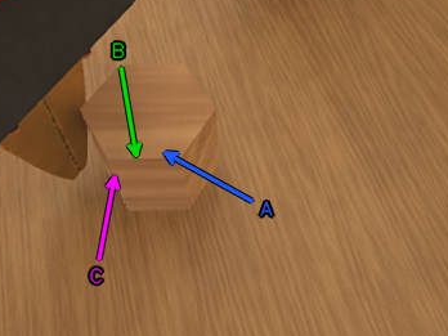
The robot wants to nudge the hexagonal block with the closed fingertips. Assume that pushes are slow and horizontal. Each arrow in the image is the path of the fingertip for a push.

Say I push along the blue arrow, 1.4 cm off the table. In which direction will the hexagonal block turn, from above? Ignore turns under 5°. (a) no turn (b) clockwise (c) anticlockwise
a
